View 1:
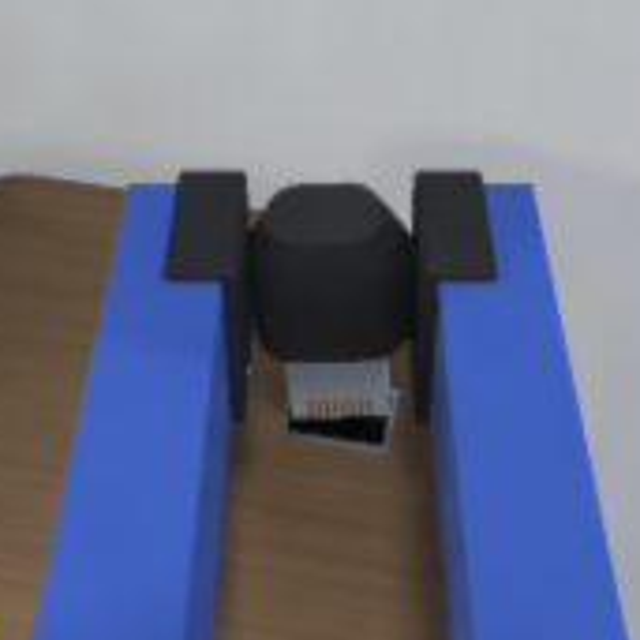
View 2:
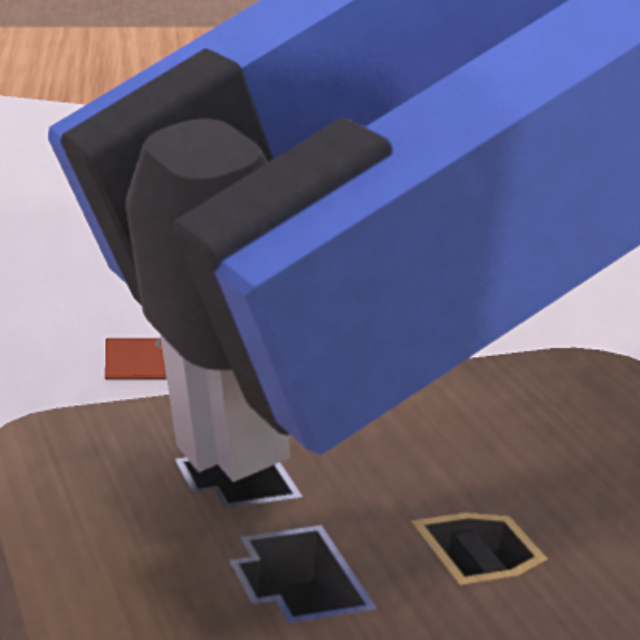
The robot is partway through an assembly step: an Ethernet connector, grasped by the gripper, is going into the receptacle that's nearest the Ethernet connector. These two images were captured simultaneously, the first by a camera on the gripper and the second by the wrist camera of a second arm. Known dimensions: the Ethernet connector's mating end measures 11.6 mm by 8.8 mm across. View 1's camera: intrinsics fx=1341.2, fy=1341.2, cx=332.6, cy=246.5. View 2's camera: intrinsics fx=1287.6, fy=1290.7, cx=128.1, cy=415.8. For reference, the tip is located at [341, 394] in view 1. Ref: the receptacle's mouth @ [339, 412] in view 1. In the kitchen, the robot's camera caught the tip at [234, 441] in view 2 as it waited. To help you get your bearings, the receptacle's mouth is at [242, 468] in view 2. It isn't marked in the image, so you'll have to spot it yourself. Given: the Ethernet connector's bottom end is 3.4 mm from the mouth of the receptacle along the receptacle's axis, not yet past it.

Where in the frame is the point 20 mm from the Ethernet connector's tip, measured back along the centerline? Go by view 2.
[216, 277]
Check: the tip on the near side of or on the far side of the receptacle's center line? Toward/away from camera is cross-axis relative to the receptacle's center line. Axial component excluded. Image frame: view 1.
Far side
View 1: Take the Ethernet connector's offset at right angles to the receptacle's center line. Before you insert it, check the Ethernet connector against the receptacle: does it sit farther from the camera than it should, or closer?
Farther
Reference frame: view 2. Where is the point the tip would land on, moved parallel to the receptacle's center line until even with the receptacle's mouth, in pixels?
[233, 469]
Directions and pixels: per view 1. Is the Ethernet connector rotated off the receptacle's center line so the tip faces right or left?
Right
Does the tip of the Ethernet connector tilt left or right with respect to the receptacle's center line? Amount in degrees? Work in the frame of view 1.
Right, 4°
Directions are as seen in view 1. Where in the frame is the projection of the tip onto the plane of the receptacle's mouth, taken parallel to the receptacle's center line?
[341, 405]
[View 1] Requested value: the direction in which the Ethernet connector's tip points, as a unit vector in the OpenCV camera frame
[0.06, 0.64, 0.77]
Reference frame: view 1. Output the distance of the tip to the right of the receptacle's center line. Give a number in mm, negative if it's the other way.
0
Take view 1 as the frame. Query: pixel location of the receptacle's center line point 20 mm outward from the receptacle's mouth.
[340, 343]
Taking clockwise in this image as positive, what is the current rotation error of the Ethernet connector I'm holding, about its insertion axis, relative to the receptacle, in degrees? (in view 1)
-10°
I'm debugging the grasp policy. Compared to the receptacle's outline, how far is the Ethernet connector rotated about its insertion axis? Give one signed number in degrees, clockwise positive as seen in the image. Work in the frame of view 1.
-10°
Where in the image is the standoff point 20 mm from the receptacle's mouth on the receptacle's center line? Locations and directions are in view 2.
[251, 294]
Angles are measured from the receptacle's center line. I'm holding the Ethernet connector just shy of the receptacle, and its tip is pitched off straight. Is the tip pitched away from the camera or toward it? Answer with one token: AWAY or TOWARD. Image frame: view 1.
TOWARD
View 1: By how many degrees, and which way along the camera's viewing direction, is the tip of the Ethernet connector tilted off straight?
10° toward the camera
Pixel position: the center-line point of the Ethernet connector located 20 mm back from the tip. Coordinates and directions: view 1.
[331, 293]
